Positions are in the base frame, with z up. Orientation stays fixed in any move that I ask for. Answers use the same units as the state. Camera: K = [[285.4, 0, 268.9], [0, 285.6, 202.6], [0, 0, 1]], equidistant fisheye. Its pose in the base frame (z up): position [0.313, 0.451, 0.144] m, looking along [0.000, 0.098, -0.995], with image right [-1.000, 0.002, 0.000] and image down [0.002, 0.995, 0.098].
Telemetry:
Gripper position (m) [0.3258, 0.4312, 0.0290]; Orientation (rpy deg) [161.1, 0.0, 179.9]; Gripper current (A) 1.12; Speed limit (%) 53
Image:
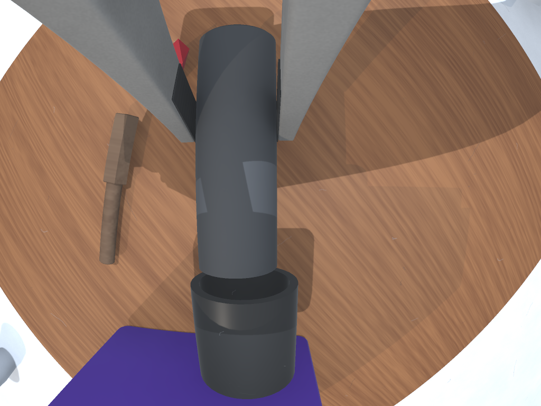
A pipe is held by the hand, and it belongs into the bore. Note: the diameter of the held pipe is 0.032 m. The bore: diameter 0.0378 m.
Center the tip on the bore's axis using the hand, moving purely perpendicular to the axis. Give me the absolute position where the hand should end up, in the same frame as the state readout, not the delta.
[0.3234, 0.4312, 0.0290]
